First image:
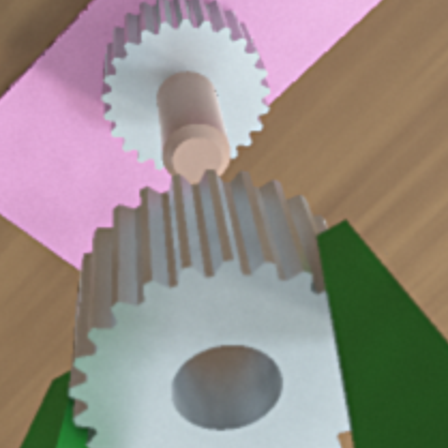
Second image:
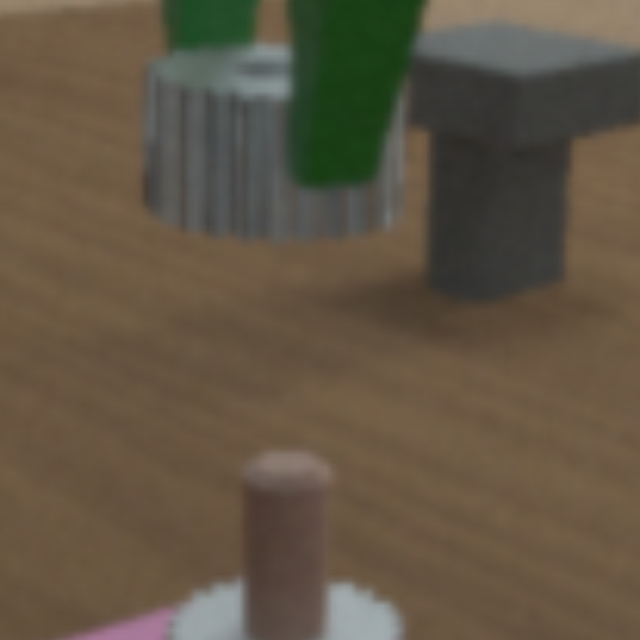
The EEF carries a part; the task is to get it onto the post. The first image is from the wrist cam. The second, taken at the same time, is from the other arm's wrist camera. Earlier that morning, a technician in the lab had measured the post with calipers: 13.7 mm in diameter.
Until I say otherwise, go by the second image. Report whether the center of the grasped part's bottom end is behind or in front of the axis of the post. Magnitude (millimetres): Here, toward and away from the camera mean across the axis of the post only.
In front, 1.2 mm

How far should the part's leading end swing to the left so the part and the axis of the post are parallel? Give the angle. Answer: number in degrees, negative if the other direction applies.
-1
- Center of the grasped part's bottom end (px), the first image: (210, 282)
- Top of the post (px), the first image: (197, 159)
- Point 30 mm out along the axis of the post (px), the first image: (213, 249)
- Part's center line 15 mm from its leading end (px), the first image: (221, 356)
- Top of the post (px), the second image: (287, 462)
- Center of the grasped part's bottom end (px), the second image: (274, 207)
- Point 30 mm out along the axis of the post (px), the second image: (290, 277)
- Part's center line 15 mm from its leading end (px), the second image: (276, 108)
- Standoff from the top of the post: 41.2 mm
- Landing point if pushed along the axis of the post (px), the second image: (271, 465)
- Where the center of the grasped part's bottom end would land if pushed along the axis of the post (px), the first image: (189, 150)
